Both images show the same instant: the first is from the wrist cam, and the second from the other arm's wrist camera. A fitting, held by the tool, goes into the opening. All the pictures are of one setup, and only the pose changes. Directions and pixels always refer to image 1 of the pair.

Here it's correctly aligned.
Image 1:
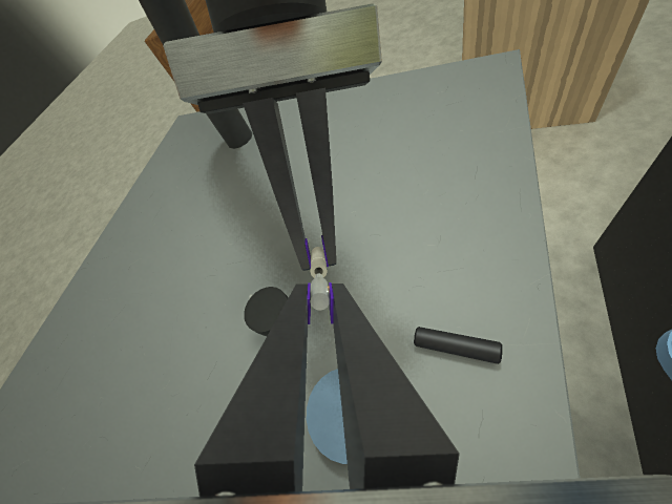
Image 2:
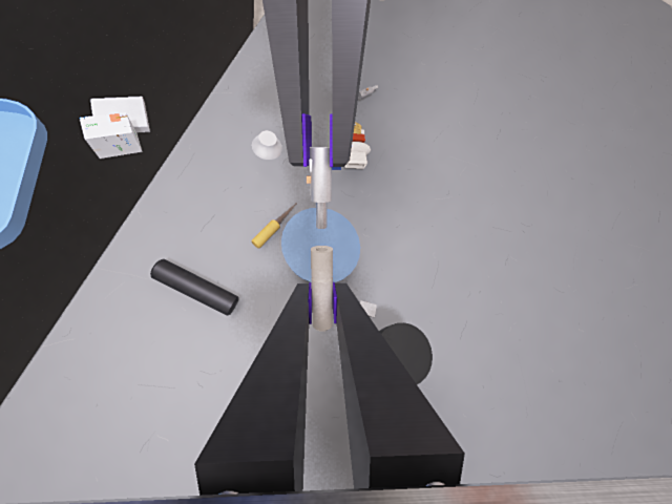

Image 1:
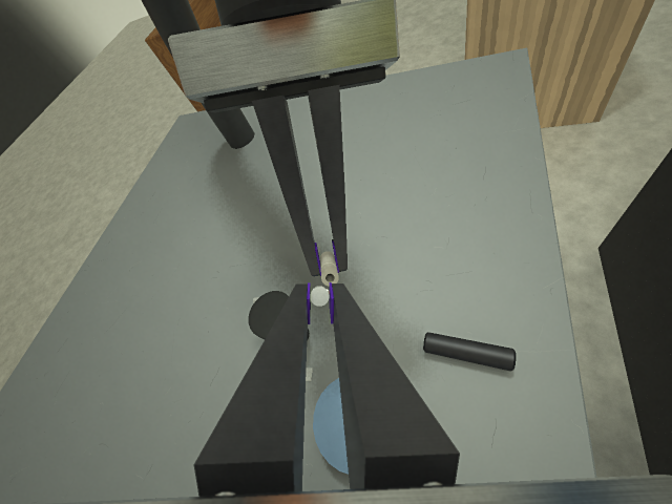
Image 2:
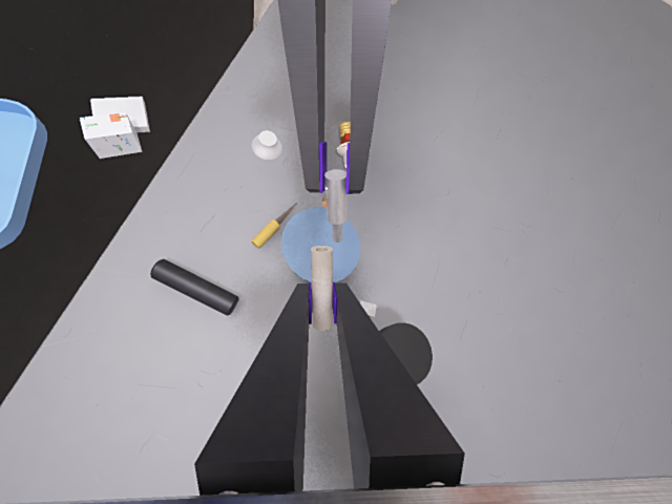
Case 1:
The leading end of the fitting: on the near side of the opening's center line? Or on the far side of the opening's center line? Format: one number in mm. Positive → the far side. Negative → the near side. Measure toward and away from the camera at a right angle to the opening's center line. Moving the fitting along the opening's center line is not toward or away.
9
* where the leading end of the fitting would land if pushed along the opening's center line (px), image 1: (319, 291)
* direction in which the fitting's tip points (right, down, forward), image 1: [-0.04, 0.06, 1.00]
